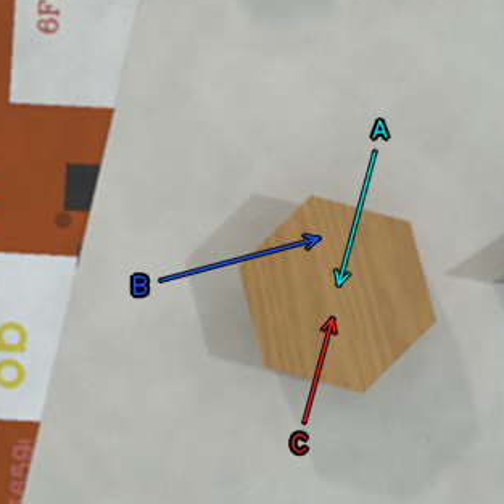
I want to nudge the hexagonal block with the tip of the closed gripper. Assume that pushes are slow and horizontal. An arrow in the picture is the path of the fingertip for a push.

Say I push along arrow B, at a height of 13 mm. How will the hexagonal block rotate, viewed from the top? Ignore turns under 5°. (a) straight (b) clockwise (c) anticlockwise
b
